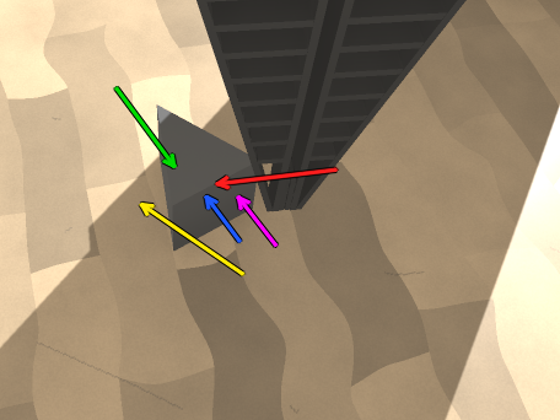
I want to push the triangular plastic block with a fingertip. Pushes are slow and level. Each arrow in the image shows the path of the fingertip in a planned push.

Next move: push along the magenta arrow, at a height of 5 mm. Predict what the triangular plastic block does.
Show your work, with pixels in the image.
The push goes from (275, 245) to (238, 197).
In the image, it goes mostly up.
The center of mass is at (195, 180). Projected to the push's height, it's at (195, 197).
The push's line passes right of the center of mass.
Pushing up, right of the center of mass, turns it counterclockwise.
Answer: It slides, and turns counterclockwise by about 25° (seen from above).
